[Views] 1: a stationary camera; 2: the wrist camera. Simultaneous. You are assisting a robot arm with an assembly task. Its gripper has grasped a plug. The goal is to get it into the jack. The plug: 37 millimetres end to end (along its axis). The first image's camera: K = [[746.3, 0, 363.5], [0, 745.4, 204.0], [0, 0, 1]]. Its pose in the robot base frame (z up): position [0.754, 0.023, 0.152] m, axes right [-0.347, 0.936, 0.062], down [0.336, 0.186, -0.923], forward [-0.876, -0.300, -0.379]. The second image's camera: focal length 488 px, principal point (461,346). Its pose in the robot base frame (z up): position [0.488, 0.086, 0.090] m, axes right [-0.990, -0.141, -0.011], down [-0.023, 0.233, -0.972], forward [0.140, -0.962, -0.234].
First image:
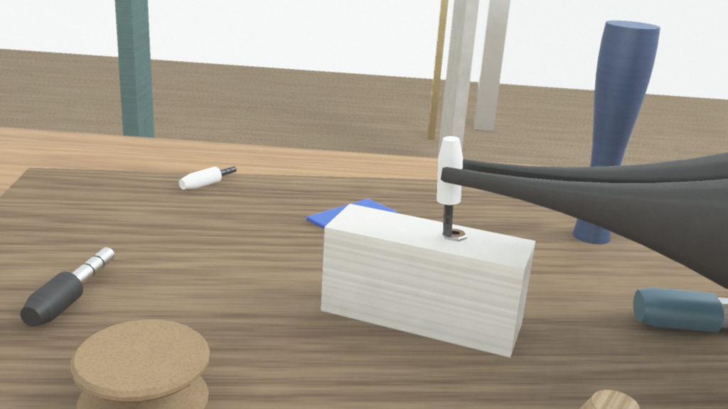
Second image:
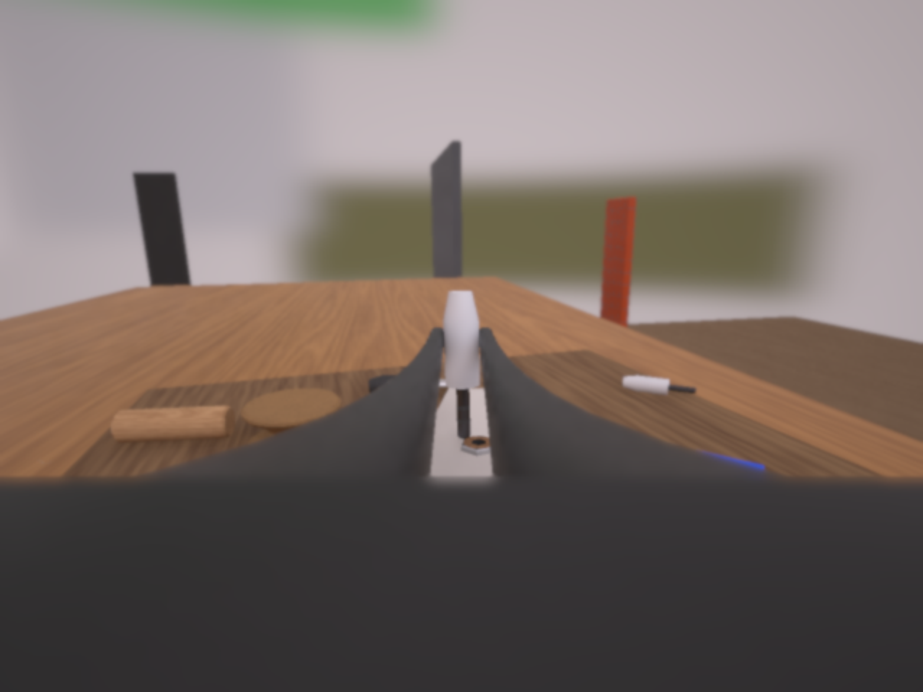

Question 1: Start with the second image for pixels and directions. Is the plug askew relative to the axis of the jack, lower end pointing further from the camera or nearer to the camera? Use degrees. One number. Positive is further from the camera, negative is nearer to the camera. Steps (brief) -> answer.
If it were straight, the plug would be seen about 66° from end-on
It's seen about 70° from end-on
Its top leans 70 - 66 = 4° further from the camera, so its lower end points nearer to the camera
Final answer: -4
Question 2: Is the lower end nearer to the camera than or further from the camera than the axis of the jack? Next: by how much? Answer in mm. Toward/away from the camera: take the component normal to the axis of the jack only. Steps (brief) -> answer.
The second image: lower end at (464,437), jack at (478,442)
The first image: lower end at (447,235), jack at (455,232)
Let g be the gap along the axis, d the offset away from the second image's camera, and s the offset to the right in the second image
s ≈ -3.7 mm
In the second image it looks 1.2 mm out along the axis: 0.91 g + 0.42 d + 0.01 s = 1.2
In the first image it looks -2.7 mm across the axis (right is positive): -1.0 d + 0.07 s = -2.7
Solving: g = 0.2 mm, d = 2.4 mm
Final answer: Further, 2.4 mm
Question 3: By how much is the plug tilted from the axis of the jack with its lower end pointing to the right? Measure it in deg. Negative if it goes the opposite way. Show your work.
Lower end at (464,437)
30 mm back along its center line: (460,321)
If it were straight, that would be at (462,323)
The difference has a component of 2.1 px to the left
At about 4.07 px/mm, that's 2.1 / 4.07 = 0.5 mm
Its top leans asin(0.5 / 30) = 1° that way, so its lower end points to the right
Final answer: 1
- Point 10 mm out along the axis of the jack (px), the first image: (458,208)
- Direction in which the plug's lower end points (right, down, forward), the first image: [0.01, 0.92, 0.38]
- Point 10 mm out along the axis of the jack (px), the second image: (478,404)
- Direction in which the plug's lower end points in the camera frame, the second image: [0.03, 0.99, 0.17]
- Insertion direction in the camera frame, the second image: [0.01, 0.97, 0.23]
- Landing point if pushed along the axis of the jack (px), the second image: (464,438)
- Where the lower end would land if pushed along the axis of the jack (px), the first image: (447,235)
